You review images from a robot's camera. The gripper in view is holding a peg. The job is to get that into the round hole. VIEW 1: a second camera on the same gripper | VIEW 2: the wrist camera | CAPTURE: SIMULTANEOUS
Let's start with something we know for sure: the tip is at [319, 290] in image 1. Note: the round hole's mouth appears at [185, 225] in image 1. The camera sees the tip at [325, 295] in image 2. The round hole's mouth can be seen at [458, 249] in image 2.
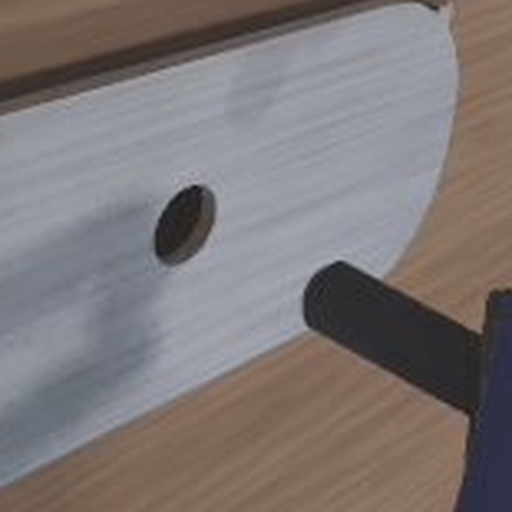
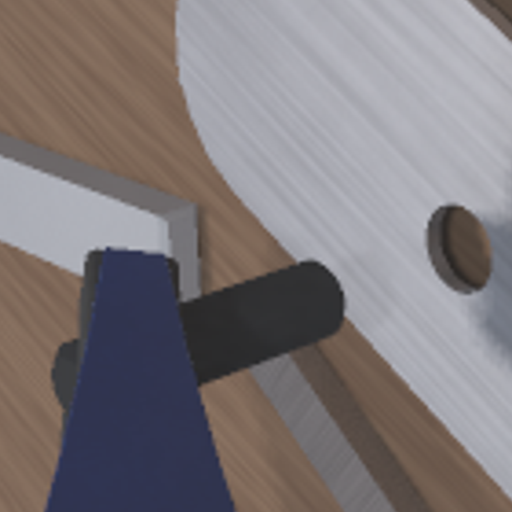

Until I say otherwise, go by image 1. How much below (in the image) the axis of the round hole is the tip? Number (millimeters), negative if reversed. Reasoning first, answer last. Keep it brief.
Tip at [319, 290], round hole at [185, 225]
Gap along the axis ≈ 17.3 mm
Pushed straight in, it lands at [189, 219]
Its miss has a component of 7.3 px toward the top of the picture
Scale that way ≈ 9.55 px/mm
Offset = 7.3 / 9.55 = 0.8 mm
So: -0.8
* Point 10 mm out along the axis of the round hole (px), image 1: [259, 266]
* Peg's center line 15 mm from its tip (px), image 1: [438, 355]
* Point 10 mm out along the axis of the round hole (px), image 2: [386, 275]
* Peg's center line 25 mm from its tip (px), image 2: [113, 372]
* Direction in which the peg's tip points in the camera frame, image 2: [0.76, -0.30, 0.57]
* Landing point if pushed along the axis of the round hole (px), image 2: [453, 249]
